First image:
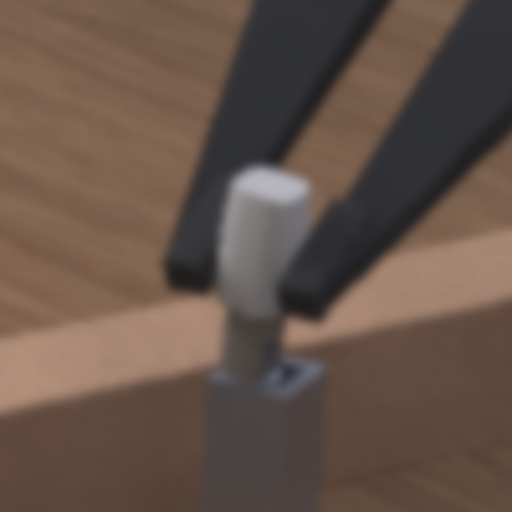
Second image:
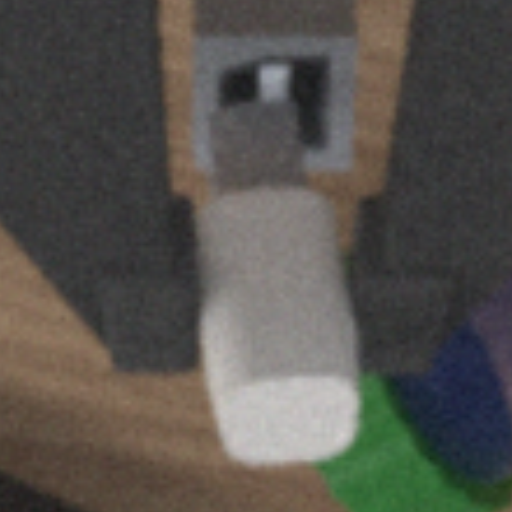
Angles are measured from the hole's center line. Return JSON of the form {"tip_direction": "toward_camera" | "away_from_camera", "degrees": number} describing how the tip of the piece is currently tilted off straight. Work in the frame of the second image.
{"tip_direction": "toward_camera", "degrees": 2}

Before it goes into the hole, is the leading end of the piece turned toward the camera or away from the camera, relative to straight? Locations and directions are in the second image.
toward

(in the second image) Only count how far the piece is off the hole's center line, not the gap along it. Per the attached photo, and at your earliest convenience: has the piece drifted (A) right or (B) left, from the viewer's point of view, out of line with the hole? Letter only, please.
B

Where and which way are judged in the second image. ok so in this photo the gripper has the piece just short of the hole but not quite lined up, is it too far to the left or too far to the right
too far to the left

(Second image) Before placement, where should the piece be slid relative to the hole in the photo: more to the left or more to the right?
It should be slid more to the right.

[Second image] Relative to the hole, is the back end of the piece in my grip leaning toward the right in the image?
Yes

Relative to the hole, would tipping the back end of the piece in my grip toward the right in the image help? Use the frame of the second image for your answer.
No

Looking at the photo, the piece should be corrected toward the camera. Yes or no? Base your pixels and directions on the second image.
Yes

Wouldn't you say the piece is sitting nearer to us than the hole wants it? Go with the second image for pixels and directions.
No
